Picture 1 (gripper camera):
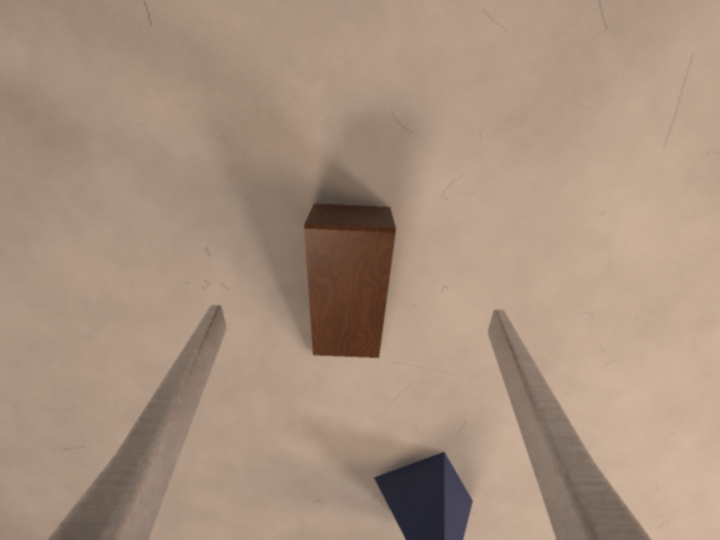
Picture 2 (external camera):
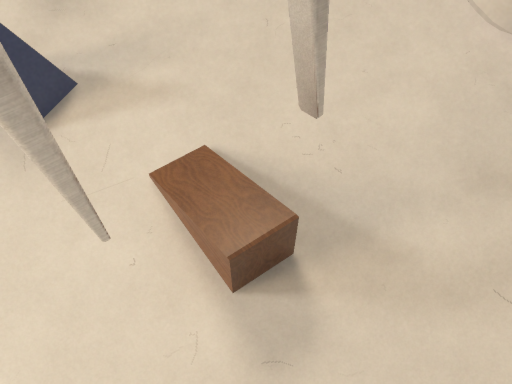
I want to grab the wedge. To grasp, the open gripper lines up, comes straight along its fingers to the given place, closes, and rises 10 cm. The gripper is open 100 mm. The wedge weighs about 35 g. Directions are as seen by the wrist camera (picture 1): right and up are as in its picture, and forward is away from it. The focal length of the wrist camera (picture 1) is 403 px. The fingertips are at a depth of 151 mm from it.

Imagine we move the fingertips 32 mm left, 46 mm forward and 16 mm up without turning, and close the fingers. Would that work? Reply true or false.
true

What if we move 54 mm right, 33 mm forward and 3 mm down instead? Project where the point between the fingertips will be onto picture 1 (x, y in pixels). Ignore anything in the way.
[476, 315]

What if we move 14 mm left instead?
[321, 318]

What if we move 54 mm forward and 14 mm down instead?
[358, 332]

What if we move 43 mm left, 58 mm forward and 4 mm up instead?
[275, 296]
